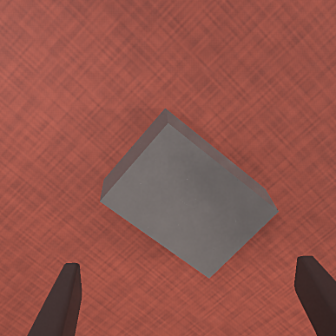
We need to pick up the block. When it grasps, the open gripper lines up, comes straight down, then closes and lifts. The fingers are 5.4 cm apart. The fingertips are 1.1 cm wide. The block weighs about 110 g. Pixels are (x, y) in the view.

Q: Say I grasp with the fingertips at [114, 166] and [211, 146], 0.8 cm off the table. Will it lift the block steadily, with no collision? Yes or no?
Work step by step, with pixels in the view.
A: Way in: a finger hits the block at [110, 189].
Answer: No
